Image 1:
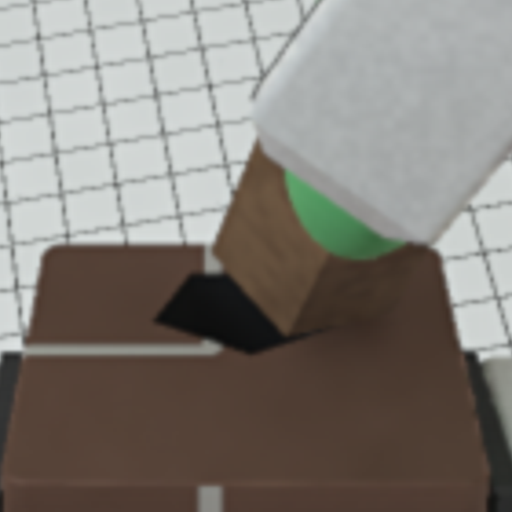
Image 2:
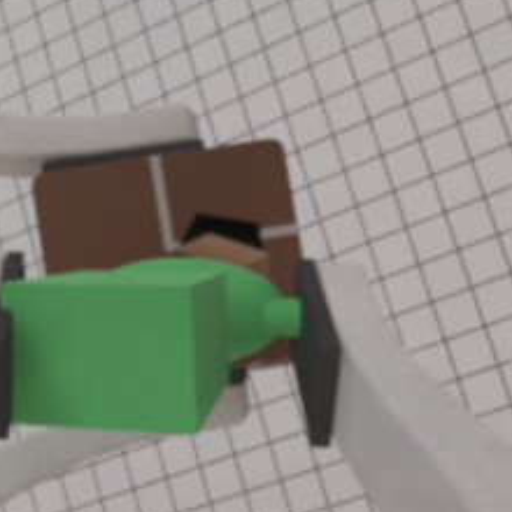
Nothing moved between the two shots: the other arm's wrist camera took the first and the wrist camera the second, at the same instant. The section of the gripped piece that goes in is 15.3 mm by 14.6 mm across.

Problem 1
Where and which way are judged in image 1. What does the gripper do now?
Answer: Swing the gripped piece's tail end 15° left and 26° farther from the camera, pivoting on its tip. Twist it 9° counterclockwise, as seen from its tail end. Shift the gripped piece 4 mm left. Then slide it straight in.
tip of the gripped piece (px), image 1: (305, 263)
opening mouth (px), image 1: (250, 307)
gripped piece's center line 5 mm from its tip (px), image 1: (323, 225)
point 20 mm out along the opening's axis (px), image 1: (253, 70)
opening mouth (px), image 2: (220, 260)
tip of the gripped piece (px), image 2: (229, 283)
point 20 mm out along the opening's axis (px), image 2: (233, 234)
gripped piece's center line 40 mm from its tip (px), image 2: (126, 340)
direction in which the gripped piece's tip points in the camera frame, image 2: [0.38, -0.23, 0.90]
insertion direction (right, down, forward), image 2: [-0.02, 0.09, 1.00]
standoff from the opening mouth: 4 mm
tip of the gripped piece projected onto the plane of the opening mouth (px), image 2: (227, 287)
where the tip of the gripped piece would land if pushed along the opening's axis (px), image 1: (304, 306)

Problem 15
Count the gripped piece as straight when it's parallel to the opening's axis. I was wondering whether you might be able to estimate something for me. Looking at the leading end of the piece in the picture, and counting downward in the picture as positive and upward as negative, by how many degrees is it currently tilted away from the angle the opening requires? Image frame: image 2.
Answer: -18°

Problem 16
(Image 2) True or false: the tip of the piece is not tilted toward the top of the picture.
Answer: False

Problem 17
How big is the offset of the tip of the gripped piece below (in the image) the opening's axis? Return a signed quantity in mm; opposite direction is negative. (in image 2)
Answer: 4

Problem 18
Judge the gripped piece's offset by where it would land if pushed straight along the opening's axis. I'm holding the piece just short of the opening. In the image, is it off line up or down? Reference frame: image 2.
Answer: down
